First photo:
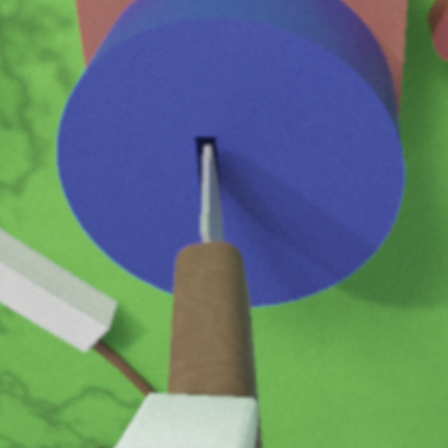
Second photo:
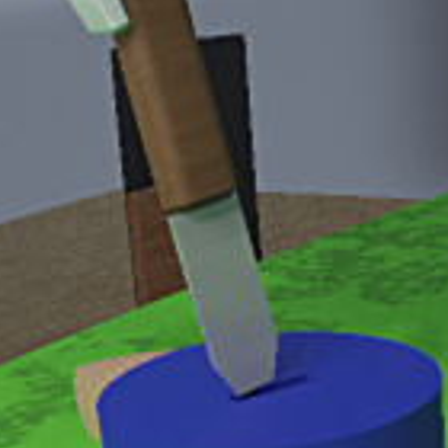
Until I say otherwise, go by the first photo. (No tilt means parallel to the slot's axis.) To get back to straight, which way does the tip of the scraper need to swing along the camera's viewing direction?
Toward the camera
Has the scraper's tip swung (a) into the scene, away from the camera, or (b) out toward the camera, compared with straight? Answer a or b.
a
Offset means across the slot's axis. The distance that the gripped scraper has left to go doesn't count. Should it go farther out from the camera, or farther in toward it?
Farther out from the camera, 3.4 mm.
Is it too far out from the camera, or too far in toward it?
Too far in toward the camera, 3.4 mm.
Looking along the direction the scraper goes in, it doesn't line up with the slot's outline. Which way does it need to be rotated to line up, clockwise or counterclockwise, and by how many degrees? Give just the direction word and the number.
clockwise 5
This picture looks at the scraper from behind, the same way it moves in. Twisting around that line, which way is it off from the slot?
Counterclockwise.
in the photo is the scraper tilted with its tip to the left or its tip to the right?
left
